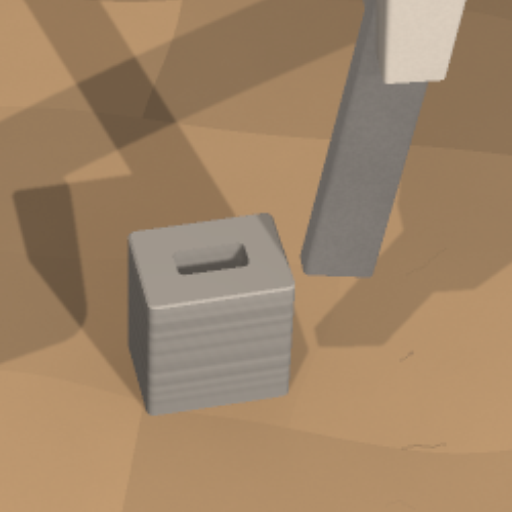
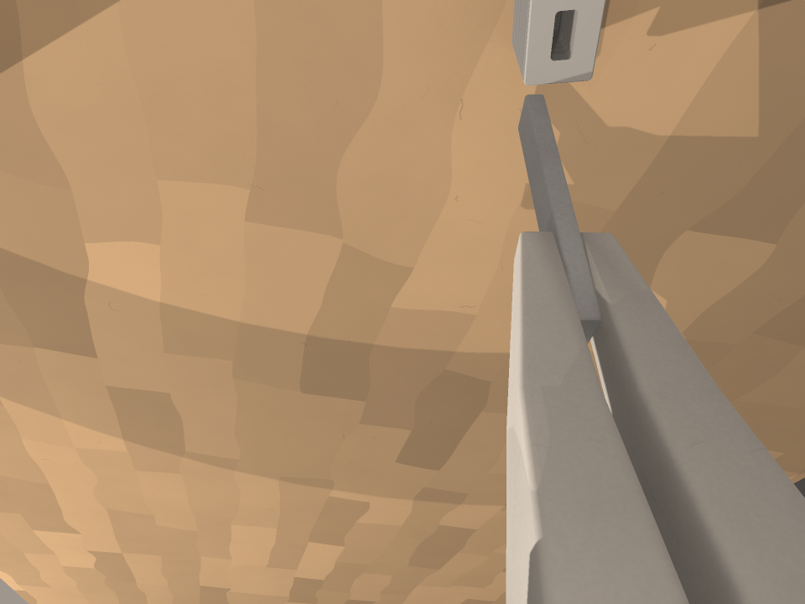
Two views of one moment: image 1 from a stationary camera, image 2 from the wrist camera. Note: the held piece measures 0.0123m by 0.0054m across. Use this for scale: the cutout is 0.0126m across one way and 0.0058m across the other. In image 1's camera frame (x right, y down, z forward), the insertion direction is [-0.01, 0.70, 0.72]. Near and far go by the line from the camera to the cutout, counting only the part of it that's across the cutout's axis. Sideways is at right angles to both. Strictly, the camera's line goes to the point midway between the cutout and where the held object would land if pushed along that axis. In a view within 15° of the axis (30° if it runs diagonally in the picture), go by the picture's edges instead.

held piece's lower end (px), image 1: (335, 266)
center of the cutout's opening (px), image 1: (211, 258)
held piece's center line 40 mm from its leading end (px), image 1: (385, 88)
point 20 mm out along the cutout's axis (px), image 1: (214, 175)
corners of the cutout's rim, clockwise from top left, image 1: (171, 252), (243, 242), (250, 265), (178, 275)
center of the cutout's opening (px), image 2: (563, 36)
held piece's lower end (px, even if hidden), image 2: (530, 112)
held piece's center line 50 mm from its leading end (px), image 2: (561, 244)
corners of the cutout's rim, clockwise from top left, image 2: (555, 11), (578, 9), (571, 59), (550, 61)
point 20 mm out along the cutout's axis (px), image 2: (579, 69)
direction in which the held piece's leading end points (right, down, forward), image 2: [-0.01, -0.83, 0.56]
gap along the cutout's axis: 1.1 mm
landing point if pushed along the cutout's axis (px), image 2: (529, 110)
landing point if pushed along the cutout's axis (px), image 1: (335, 271)
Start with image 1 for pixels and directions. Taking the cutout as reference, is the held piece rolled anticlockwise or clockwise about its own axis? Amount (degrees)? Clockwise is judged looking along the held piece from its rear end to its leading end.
clockwise, 5.6 degrees
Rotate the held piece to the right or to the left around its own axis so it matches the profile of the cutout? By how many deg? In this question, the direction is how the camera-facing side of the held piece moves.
right, 5.6 degrees
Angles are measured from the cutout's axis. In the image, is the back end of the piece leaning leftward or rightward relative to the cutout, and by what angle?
Rightward, 8.2°
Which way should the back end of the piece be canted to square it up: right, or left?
It should be canted left.
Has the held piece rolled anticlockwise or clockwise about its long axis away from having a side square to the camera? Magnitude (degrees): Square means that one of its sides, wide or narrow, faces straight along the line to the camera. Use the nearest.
anticlockwise, 19.6 degrees
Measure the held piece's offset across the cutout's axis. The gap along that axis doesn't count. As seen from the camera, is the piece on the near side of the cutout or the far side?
near
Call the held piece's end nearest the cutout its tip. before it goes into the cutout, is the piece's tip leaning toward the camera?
yes
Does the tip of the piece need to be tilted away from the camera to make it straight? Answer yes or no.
yes
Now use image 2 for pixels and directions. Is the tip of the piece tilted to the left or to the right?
The tip is tilted to the right.
